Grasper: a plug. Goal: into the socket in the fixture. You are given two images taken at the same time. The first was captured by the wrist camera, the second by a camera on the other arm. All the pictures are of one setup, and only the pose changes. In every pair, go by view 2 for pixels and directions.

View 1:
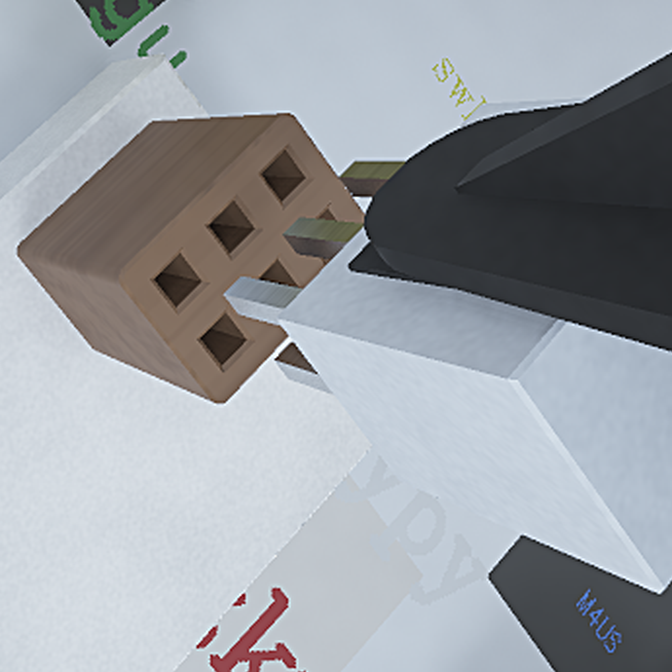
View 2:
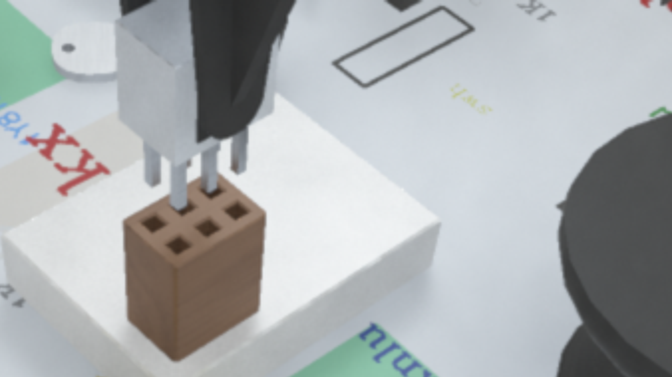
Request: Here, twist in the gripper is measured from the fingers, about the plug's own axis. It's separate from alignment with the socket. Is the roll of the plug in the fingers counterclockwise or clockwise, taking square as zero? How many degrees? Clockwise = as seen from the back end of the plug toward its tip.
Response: 0°
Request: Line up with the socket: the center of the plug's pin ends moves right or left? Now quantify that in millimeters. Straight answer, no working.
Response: 0.0 mm
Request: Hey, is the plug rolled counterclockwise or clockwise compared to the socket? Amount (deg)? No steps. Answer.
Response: 0°
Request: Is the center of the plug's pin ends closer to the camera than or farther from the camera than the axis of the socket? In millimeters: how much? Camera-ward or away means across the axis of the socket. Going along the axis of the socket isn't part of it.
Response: 0.0 mm
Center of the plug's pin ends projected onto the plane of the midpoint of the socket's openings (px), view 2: (195, 216)
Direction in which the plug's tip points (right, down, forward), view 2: [-0.06, 0.56, 0.83]

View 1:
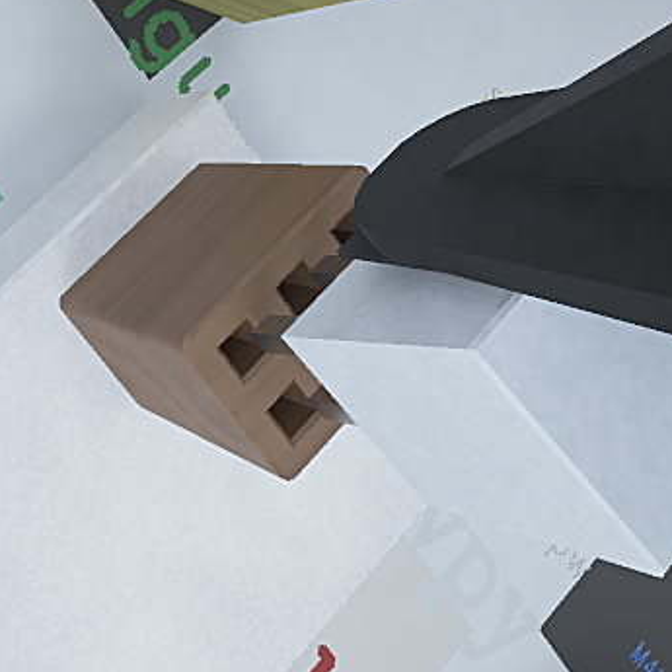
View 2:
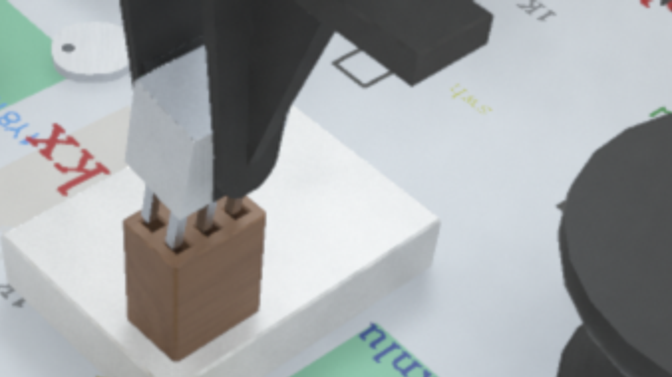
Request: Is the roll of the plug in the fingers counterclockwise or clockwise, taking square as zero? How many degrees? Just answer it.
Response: 0°
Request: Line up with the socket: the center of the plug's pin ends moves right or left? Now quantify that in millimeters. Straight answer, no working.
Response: Right, 0.8 mm
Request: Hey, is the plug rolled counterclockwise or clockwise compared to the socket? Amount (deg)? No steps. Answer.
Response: 0°
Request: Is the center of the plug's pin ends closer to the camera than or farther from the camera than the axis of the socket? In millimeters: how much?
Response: Closer, 1.7 mm
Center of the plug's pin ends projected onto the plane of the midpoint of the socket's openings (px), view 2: (191, 221)
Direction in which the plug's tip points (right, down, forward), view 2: [-0.18, 0.43, 0.88]

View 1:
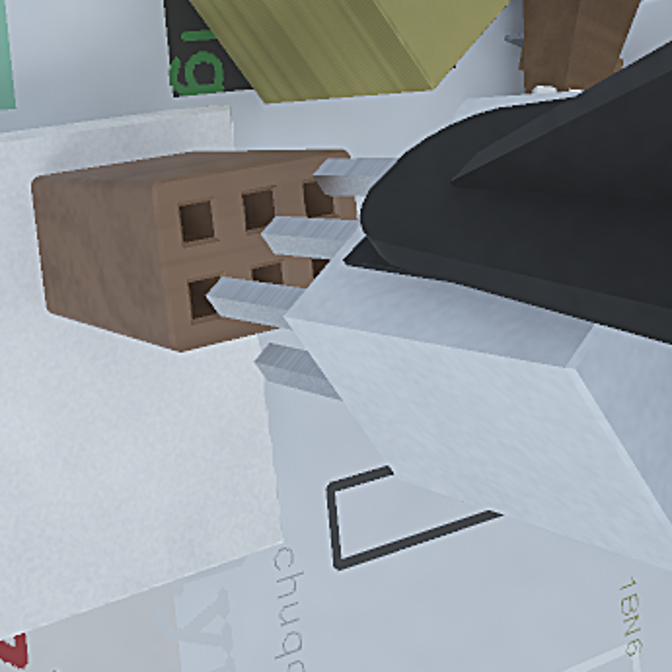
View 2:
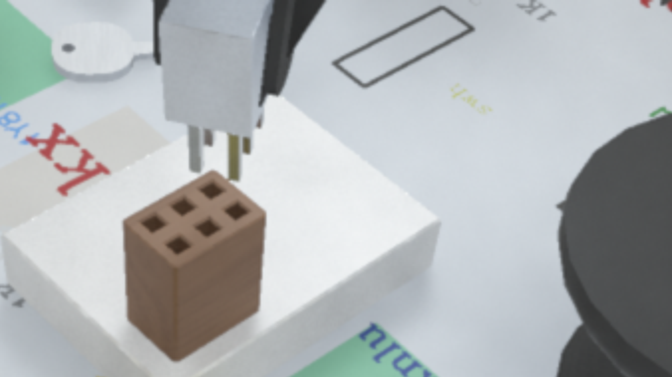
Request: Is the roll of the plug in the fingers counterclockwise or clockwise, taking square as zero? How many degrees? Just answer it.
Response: 0°
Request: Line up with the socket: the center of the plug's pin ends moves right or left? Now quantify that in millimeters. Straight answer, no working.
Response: Left, 6.3 mm
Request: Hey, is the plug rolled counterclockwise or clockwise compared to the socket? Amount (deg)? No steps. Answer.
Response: Counterclockwise, 32°
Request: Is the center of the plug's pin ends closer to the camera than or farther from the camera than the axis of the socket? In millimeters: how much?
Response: Farther, 4.8 mm
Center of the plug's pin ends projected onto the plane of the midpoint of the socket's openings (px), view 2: (225, 201)
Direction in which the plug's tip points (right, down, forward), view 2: [-0.02, 0.53, 0.85]
